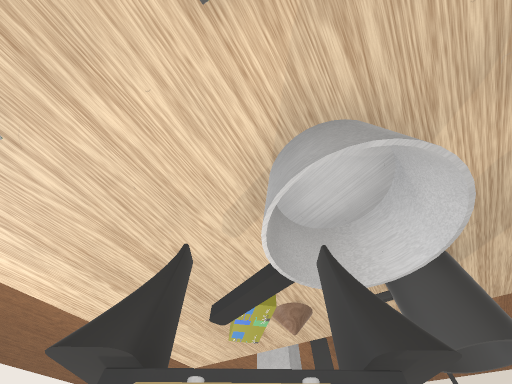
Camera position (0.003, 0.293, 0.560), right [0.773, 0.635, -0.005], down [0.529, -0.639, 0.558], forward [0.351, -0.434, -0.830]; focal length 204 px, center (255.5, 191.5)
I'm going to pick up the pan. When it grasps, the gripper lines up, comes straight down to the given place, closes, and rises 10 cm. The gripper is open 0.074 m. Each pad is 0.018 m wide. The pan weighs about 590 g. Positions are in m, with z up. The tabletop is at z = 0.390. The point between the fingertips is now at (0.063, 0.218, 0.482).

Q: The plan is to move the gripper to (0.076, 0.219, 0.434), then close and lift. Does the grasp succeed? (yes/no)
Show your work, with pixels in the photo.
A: Open fingertips: (222, 210) and (315, 211)
Their height above the table: 0.044 m
Way in: clear.
The fingers overlap it by 0.025 m from their tips.
Width at the pads: 0.006 m
Once gripped, the pads press on it head-on.
Weight: about 590 g
Center of mass: (333, 204), 0.061 m horizontally from the middle of where it's gripped
The pads can hold that.
Answer: yes

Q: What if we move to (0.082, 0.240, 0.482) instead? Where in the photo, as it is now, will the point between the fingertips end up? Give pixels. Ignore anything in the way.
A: (305, 247)

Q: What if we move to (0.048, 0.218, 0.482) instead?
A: (233, 242)
